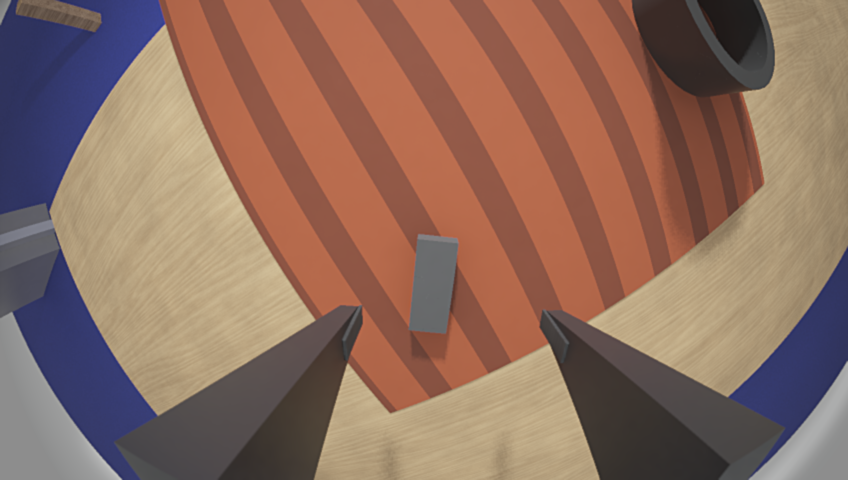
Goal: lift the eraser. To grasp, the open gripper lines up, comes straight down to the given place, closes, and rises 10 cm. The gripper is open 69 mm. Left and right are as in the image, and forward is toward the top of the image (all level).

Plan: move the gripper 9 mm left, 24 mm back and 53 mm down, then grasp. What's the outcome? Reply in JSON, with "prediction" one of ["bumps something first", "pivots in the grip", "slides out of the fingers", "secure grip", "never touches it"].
{"prediction": "secure grip"}

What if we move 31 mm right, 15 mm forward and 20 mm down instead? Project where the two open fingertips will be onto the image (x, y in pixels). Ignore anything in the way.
[444, 262] and [593, 265]

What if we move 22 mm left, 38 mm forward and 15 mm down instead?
[313, 209] and [484, 214]

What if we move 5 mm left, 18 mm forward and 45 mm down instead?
[368, 239] and [506, 244]

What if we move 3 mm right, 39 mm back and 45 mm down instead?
[389, 339] and [511, 341]

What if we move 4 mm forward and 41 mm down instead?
[379, 270] and [516, 274]

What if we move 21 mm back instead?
[367, 358] and [532, 361]

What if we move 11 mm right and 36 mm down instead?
[399, 281] and [538, 284]

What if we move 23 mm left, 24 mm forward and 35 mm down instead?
[328, 232] and [475, 237]
